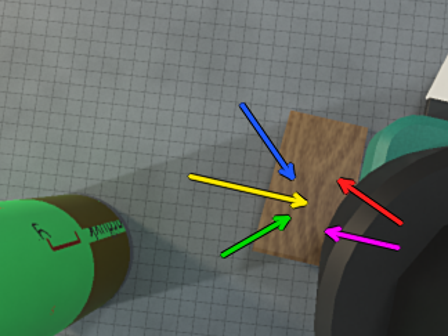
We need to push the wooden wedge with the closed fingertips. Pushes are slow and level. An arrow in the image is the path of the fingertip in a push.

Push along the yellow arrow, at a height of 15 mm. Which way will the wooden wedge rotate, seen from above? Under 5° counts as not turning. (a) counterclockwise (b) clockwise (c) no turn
c

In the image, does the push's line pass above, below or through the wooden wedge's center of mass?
Through it

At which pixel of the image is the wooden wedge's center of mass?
(309, 203)

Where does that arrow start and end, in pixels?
From (190, 176) to (304, 202)
